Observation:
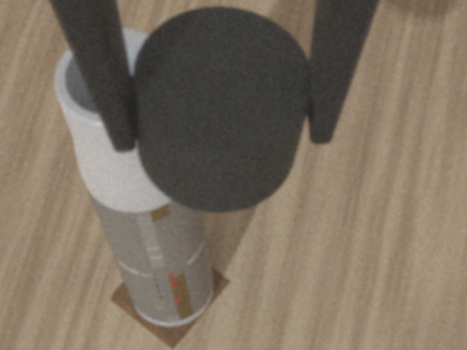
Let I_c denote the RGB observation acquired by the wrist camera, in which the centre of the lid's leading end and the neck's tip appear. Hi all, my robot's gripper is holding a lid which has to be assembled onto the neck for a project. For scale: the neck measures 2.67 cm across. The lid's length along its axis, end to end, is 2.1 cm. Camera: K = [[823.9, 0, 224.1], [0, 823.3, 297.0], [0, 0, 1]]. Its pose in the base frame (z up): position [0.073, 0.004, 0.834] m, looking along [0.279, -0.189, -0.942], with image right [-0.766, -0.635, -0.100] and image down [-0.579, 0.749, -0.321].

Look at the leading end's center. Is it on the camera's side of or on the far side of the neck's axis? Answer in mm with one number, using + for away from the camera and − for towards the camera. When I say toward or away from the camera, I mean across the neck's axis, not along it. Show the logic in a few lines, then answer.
Leading end at [216, 143], neck at [113, 74]
Gap along the axis ≈ 7.0 mm
Pushed straight on, it lands at [218, 161]
Its miss has a component of 105.4 px towards the camera
Scale that way ≈ 3.87 px/mm
Offset = 105.4 / 3.87 = 27.2 mm
So: -27.2

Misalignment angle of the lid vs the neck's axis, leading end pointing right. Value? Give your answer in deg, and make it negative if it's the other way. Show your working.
Leading end at [216, 143]
20 mm back along its center line: [222, 81]
If it were straight, that would be at [210, 81]
The difference has a component of 12.1 px right
At about 5.56 px/mm, that's 12.1 / 5.56 = 2.2 mm
Its rear end leans asin(2.2 / 20) = 6° that way, so its leading end points left
So: -6

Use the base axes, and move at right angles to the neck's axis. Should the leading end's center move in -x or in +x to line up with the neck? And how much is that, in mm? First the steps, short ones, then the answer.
Move right ≈ -18.6 mm, along [-0.63, -0.77, -0.06]
Move away from the camera ≈ 27.2 mm, along [0.78, -0.63, -0.05]
x: -18.6 × -0.63 + 27.2 × 0.78 = 32.9 mm
So: +x, 32.9 mm

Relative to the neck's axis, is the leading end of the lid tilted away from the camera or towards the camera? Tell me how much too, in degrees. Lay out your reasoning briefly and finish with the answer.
Leading end at [216, 143]
20 mm back along its center line: [222, 81]
If it were straight, that would be at [210, 81]
The difference has a component of 2.2 px towards the camera
At about 4.59 px/mm, that's 2.2 / 4.59 = 0.5 mm
Its rear end leans asin(0.5 / 20) = 1° that way, so its leading end points away from the camera
So: Away, 1°

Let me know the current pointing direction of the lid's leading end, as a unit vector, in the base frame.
[0.09, 0.15, -0.98]

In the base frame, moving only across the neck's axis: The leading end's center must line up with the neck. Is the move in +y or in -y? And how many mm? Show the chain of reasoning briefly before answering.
Move right ≈ -18.6 mm, along [-0.63, -0.77, -0.06]
Move away from the camera ≈ 27.2 mm, along [0.78, -0.63, -0.05]
y: -18.6 × -0.77 + 27.2 × -0.63 = -2.8 mm
So: -y, 2.8 mm

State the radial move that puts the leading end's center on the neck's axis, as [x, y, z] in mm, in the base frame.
[32.9, -2.8, -0.2]

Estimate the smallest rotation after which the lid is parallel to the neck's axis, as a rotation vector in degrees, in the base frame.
[-4, 5, 0]
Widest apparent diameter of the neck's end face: 116 px
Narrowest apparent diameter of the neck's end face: 93 px
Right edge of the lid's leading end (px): [294, 132]
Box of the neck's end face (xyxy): [56, 28, 170, 122]
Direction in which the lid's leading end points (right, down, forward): [-0.06, 0.38, 0.92]
